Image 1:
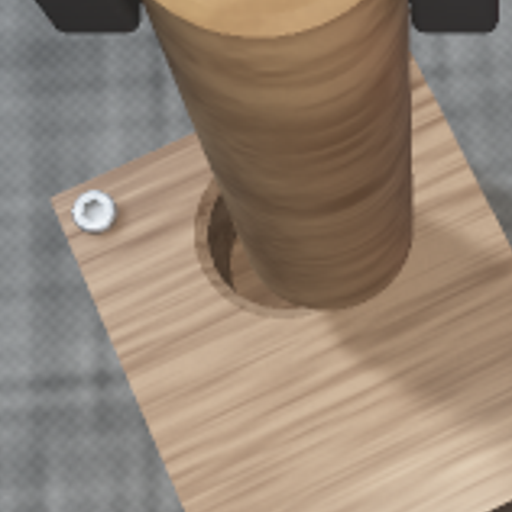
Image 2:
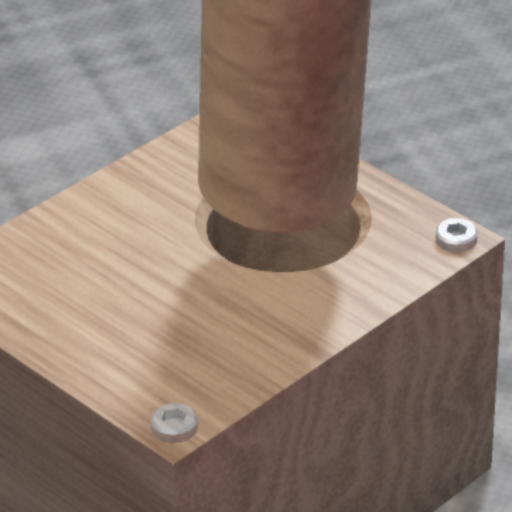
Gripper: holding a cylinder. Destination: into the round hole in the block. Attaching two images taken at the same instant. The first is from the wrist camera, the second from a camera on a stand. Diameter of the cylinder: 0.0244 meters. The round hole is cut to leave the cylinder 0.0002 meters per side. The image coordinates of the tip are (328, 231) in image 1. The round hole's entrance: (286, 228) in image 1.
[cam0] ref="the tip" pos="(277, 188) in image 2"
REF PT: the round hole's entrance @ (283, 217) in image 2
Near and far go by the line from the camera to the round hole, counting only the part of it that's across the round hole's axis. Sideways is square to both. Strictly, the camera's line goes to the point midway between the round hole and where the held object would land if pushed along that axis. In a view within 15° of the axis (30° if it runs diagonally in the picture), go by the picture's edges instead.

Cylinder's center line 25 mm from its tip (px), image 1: (317, 175)
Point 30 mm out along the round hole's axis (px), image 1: (255, 172)
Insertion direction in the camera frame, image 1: [0.00, 0.26, 0.97]
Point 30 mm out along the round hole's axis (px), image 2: (280, 58)
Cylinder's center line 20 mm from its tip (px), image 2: (282, 81)
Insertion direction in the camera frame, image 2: [-0.03, 0.76, 0.64]
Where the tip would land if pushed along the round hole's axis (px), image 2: (278, 250)
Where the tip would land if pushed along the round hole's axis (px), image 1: (337, 250)
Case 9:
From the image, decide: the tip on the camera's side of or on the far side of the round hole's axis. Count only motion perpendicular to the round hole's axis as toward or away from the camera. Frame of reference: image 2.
Camera's side
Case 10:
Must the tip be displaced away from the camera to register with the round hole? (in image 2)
Yes
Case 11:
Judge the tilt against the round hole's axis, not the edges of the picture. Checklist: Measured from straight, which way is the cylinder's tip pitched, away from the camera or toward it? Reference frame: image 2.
The tip is pitched 2° away from the camera.
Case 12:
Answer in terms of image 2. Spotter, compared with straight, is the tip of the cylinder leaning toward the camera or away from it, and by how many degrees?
Away from the camera, 2°
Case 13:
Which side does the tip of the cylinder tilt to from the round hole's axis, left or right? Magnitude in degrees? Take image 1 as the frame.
4° left
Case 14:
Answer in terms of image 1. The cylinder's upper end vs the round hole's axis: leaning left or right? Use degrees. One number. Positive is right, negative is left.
4
